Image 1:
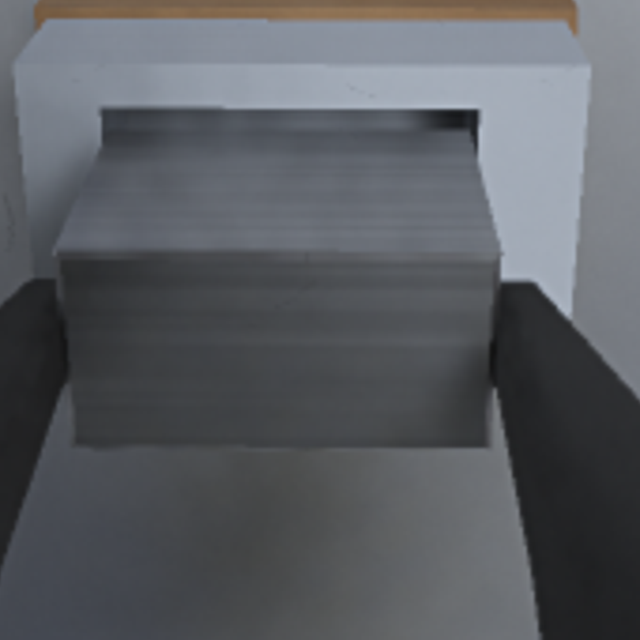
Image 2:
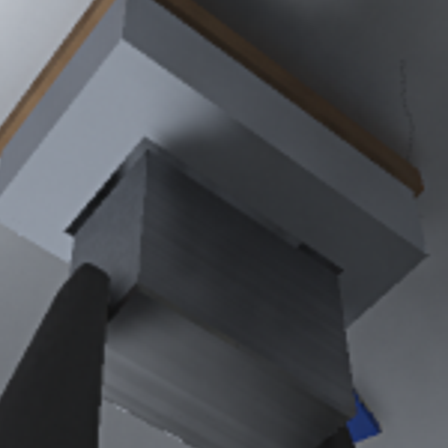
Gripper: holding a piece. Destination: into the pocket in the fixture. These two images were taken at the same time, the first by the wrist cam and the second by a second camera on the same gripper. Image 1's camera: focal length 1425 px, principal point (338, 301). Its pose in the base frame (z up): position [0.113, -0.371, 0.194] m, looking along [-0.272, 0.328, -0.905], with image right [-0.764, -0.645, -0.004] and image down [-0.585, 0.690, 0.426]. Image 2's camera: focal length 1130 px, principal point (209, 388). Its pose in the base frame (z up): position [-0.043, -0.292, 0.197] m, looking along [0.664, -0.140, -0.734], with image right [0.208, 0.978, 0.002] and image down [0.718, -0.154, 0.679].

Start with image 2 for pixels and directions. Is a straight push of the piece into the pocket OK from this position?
Yes. It's lined up and straight, so slide it straight in.
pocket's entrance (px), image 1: (291, 204)
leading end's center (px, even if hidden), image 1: (290, 213)
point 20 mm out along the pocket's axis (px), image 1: (284, 269)
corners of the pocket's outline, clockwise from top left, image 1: (100, 107), (479, 109), (470, 295), (113, 293)
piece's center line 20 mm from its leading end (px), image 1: (285, 281)
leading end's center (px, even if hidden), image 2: (208, 253)
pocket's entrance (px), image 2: (206, 251)
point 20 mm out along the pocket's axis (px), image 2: (206, 320)
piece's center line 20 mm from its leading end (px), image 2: (208, 323)
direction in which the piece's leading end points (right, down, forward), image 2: [0.00, -0.68, 0.74]
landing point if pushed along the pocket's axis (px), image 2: (208, 248)
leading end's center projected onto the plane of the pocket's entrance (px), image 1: (291, 209)
